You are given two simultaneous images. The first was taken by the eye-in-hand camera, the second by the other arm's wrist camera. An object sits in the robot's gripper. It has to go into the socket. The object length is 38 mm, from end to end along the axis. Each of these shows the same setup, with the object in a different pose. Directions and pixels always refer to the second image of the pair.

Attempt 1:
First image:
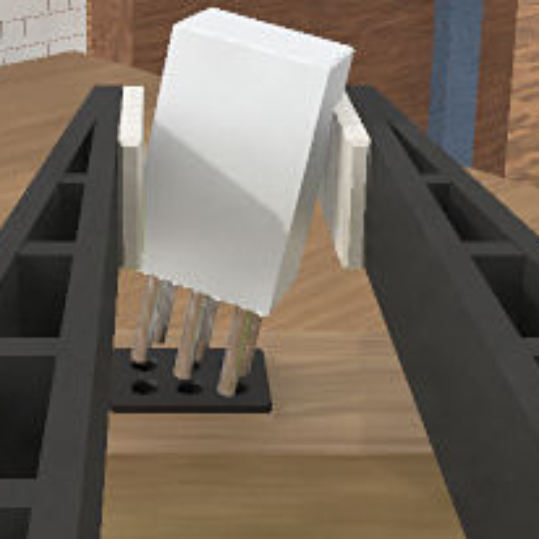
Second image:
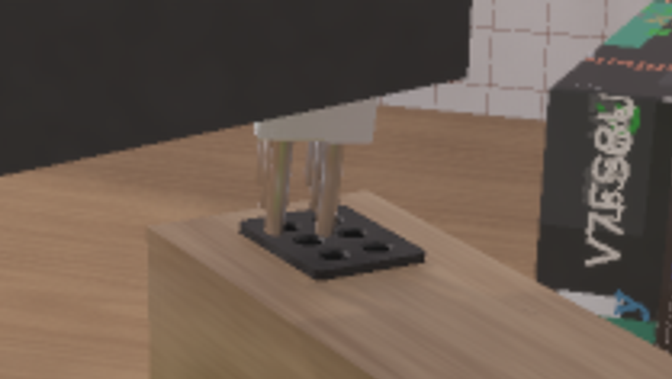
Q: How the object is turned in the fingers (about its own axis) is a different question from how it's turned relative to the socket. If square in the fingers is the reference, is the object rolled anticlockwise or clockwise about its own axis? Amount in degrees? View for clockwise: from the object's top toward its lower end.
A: 22° clockwise
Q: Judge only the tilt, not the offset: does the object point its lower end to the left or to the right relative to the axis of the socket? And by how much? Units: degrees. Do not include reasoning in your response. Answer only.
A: 5° left
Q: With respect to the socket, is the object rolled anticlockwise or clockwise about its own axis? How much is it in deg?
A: 21° clockwise
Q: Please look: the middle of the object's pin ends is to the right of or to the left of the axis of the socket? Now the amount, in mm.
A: 4 mm left
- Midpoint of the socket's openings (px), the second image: (330, 236)
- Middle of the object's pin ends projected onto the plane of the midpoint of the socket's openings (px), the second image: (293, 242)

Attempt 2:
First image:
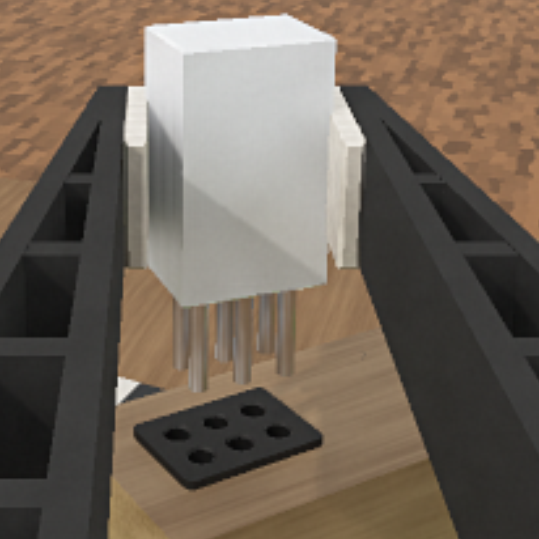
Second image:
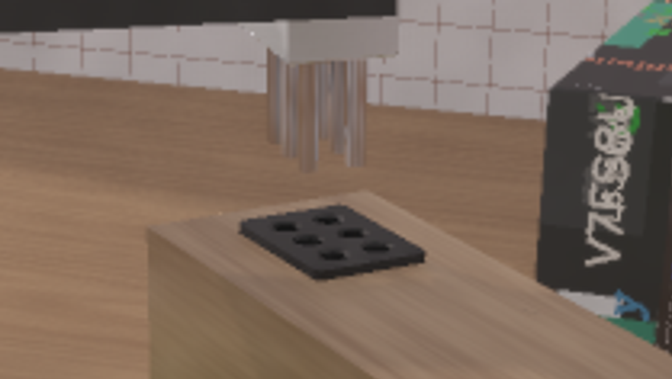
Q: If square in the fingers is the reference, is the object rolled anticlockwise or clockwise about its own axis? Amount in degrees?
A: 19° anticlockwise
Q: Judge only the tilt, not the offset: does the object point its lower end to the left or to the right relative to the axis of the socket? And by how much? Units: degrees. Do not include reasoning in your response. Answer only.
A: 0°
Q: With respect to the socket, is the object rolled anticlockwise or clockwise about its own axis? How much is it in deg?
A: 10° clockwise
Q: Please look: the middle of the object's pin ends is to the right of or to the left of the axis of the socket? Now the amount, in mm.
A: 2 mm left
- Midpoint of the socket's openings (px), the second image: (330, 236)
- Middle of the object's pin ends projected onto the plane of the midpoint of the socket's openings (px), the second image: (313, 237)

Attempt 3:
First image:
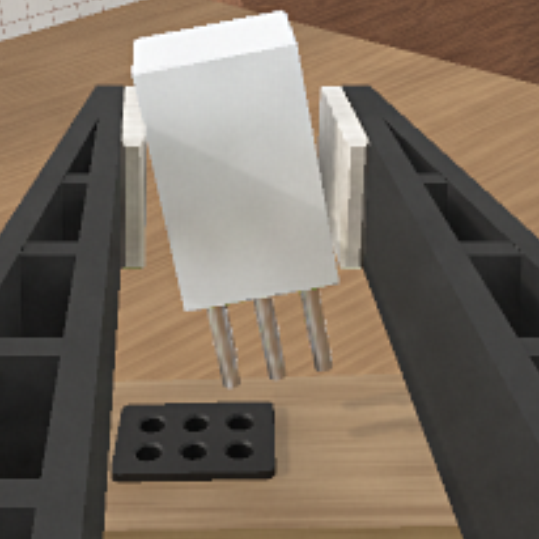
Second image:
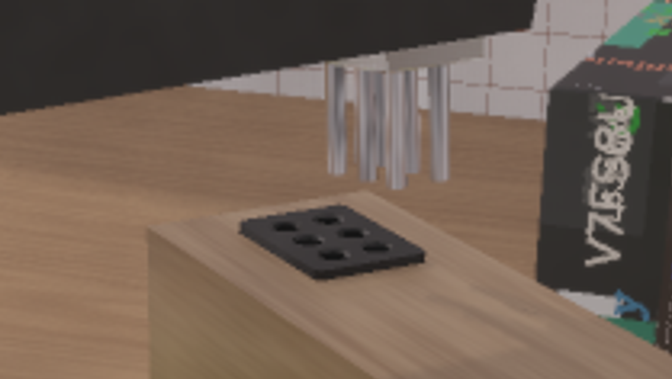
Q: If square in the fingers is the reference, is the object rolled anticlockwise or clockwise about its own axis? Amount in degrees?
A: 0°
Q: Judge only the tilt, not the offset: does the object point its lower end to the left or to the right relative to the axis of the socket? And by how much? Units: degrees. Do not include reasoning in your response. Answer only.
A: 3° right
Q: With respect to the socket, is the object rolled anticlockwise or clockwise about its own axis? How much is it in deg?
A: 5° anticlockwise
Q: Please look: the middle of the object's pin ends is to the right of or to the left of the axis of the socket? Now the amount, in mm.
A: 6 mm right
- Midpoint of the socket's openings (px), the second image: (330, 236)
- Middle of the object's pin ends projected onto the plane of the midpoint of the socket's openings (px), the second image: (385, 262)

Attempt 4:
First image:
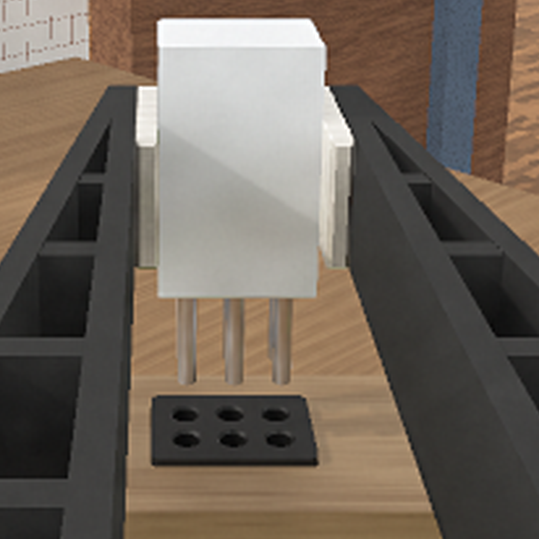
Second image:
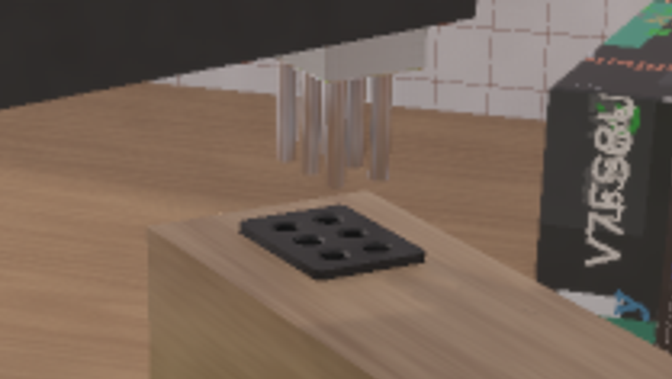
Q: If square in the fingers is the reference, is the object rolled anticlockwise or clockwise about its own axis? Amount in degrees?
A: 0°
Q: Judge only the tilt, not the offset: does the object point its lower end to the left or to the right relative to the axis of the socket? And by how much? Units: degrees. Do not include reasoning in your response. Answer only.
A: 0°
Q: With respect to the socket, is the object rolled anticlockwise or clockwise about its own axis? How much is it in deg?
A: 0°
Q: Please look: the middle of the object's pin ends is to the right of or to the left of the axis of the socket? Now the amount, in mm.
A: 0 mm
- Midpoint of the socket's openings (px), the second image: (330, 236)
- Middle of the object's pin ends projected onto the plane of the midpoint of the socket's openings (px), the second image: (330, 236)

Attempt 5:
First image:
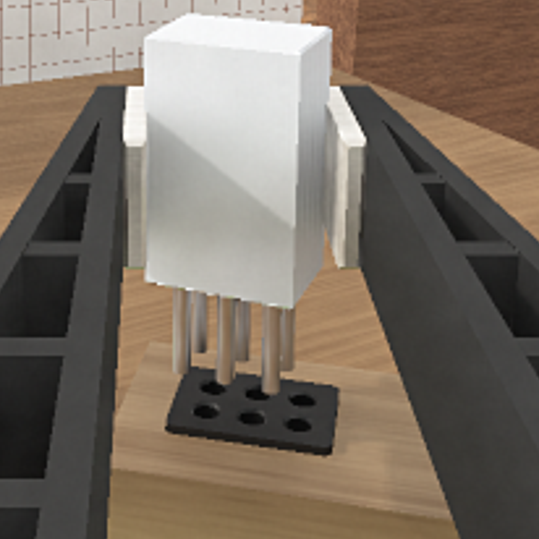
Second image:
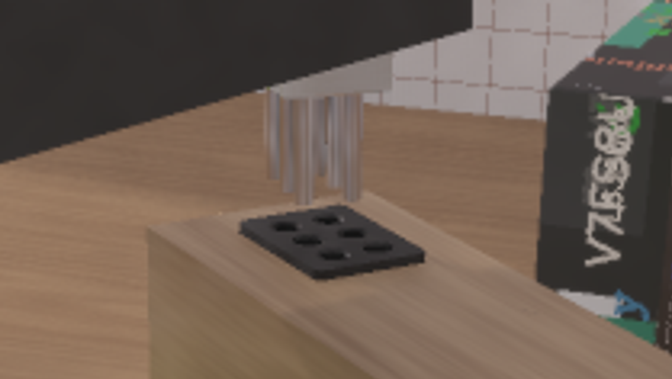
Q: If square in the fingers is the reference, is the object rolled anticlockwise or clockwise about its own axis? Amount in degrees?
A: 23° clockwise
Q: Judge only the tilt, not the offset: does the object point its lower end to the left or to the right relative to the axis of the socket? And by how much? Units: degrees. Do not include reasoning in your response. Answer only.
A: 1° right
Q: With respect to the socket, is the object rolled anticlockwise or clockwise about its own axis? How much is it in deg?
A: 11° clockwise
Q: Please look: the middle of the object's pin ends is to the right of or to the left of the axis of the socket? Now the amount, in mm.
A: 2 mm left
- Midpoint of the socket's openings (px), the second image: (330, 236)
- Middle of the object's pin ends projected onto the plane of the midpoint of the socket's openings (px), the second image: (312, 230)

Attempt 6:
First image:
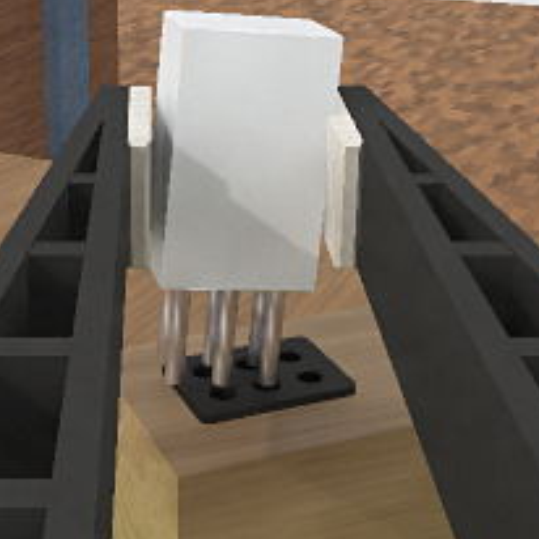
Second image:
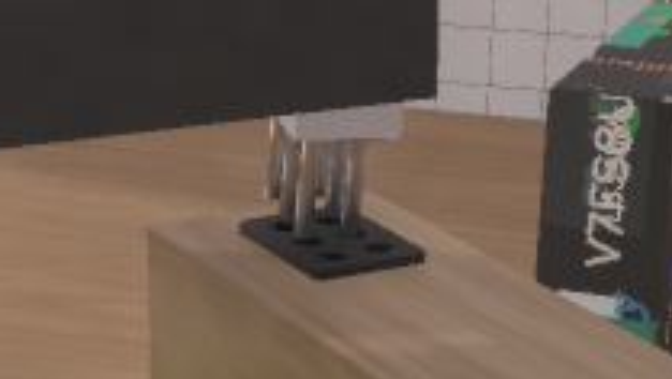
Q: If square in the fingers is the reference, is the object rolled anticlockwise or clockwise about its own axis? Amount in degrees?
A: 10° anticlockwise
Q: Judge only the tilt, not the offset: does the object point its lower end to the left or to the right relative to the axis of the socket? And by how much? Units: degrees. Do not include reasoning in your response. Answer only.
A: 5° left
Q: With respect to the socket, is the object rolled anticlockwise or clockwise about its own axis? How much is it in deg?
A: 10° clockwise
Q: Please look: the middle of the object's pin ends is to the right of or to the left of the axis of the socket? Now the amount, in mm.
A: 2 mm left
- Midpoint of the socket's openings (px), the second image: (330, 236)
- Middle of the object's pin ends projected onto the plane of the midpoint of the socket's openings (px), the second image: (310, 223)
